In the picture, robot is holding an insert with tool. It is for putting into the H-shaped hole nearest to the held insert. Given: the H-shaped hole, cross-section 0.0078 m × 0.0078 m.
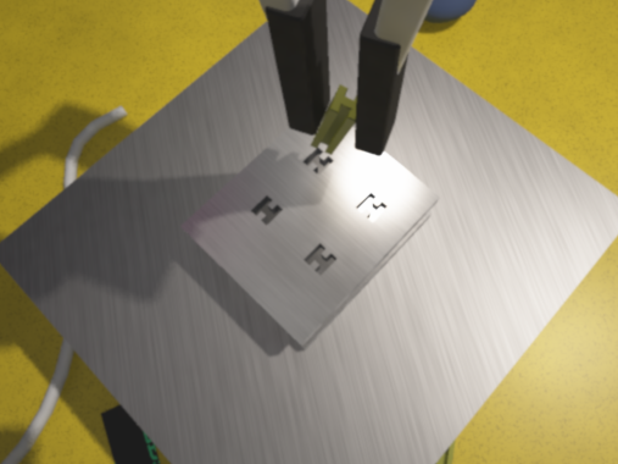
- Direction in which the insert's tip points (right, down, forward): [-0.21, 0.10, 0.97]
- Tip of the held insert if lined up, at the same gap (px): (316, 140)
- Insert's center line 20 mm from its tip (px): (338, 118)
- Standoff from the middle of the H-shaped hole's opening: 14.1 mm
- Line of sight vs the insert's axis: 20.4°

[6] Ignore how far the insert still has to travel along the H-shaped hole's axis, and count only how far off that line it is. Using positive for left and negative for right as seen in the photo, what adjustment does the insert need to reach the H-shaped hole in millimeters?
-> +2.8 mm

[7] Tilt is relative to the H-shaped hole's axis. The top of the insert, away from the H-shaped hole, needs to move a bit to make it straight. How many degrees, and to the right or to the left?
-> 11.7° to the left

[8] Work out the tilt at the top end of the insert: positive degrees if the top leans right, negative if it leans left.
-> +11.7°
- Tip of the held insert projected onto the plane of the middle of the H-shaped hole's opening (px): (326, 161)
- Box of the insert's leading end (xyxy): [310, 126, 339, 154]
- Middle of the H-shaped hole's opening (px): (318, 161)
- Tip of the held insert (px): (324, 140)

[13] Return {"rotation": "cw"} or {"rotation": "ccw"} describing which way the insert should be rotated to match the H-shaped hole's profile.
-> {"rotation": "cw"}

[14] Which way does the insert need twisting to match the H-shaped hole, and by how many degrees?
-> Clockwise, 23.1°

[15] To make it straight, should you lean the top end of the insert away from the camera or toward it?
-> away

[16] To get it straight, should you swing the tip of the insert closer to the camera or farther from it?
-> closer
